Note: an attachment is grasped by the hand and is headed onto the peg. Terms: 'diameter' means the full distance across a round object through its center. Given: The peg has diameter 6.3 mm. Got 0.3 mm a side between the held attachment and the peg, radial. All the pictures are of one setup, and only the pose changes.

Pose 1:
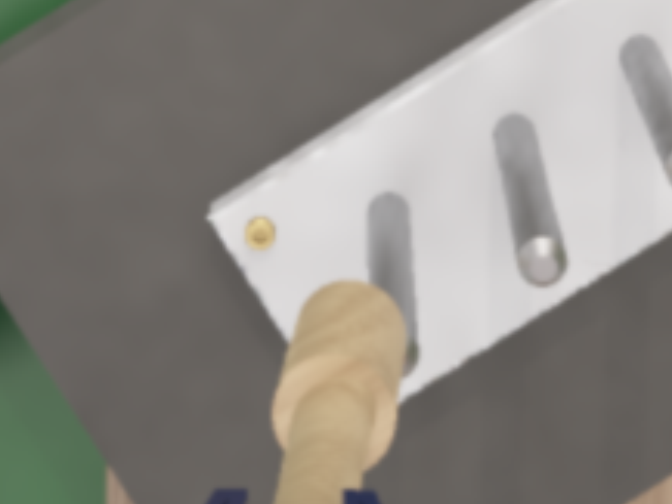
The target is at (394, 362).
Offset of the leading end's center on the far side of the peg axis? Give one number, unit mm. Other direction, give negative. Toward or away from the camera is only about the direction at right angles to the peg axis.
-4.0

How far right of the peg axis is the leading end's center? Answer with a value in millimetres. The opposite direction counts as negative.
-5.3

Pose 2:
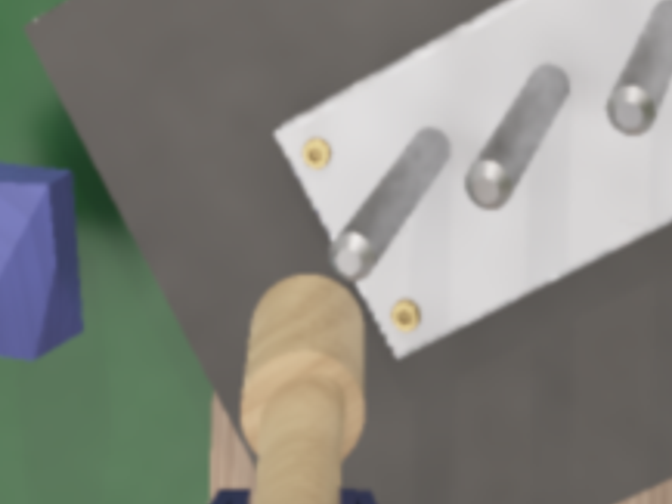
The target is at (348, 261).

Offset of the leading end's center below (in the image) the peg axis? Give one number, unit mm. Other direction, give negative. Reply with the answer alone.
+1.8

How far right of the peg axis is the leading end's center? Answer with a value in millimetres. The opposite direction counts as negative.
-0.2

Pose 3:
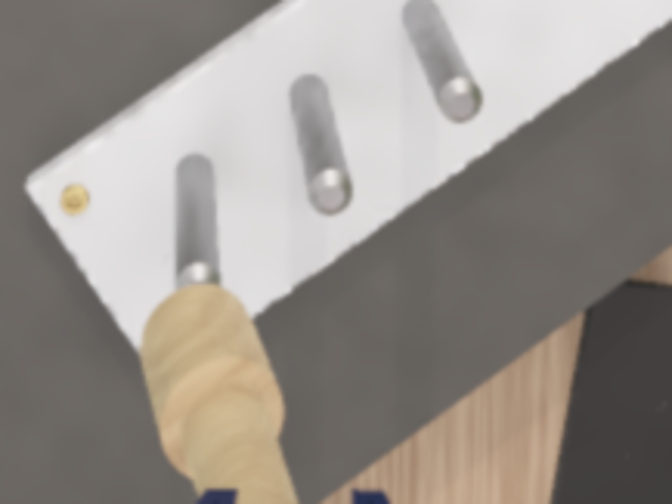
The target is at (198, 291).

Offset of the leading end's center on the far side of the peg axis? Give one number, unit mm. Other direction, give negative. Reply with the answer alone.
-5.9

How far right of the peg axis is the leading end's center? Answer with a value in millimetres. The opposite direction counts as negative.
-0.5

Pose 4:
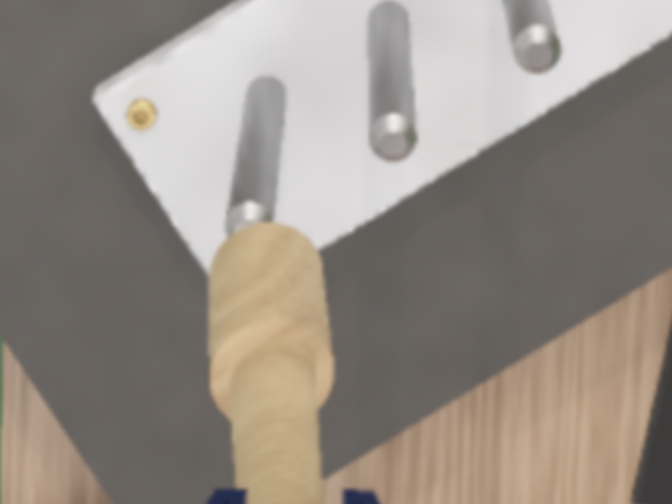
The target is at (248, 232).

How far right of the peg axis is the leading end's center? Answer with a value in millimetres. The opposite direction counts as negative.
+2.7

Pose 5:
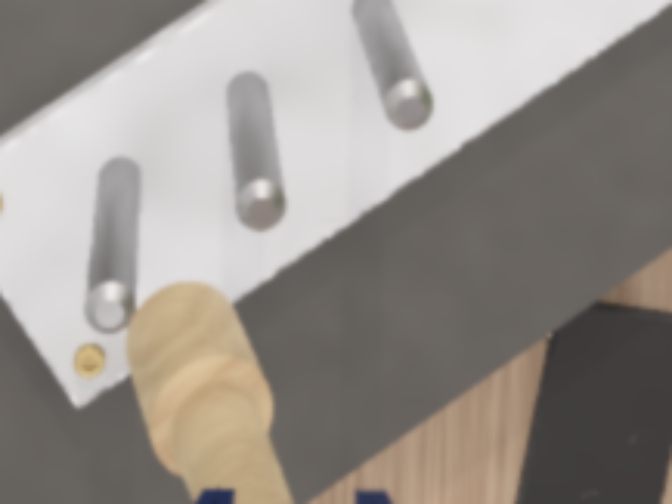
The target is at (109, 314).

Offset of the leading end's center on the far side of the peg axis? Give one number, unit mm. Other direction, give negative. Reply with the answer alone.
+2.4

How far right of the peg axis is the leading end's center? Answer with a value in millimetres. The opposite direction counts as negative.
+8.6

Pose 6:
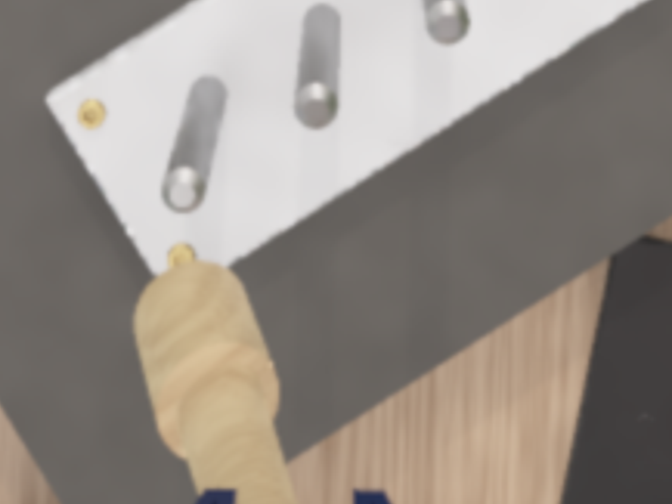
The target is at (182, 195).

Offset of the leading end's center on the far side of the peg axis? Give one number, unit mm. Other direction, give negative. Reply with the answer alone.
+1.8

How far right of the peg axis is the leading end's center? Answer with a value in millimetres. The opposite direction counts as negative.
+4.5

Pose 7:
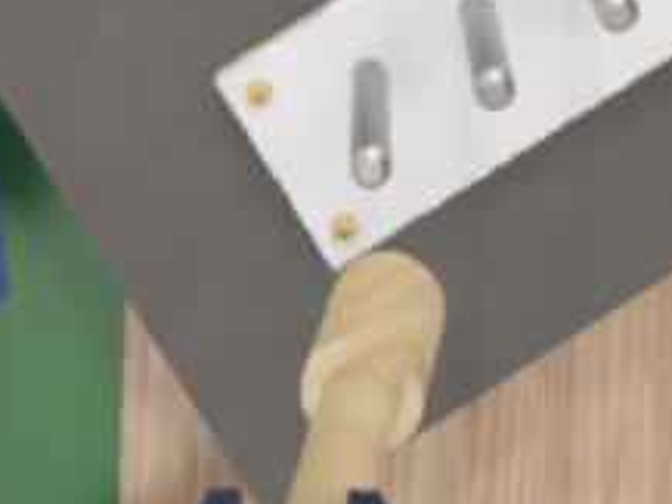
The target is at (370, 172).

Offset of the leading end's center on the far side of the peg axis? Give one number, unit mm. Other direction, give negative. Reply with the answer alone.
-1.8

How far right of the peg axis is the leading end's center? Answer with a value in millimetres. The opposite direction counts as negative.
+2.0

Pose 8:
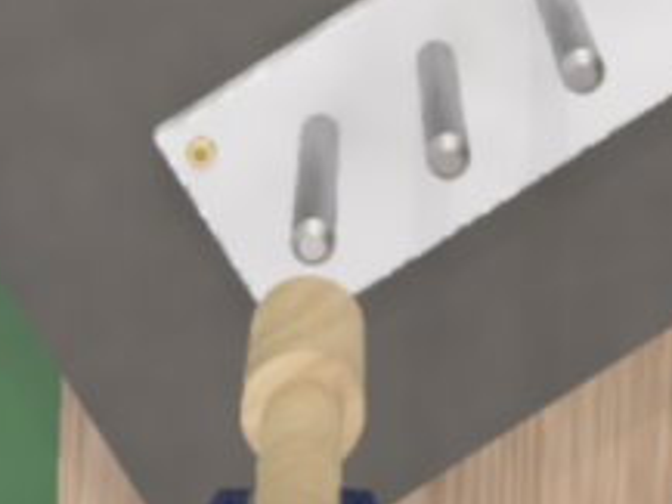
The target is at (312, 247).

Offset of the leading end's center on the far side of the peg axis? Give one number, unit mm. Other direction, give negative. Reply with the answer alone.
0.0

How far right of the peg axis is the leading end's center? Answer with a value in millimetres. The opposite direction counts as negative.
0.0
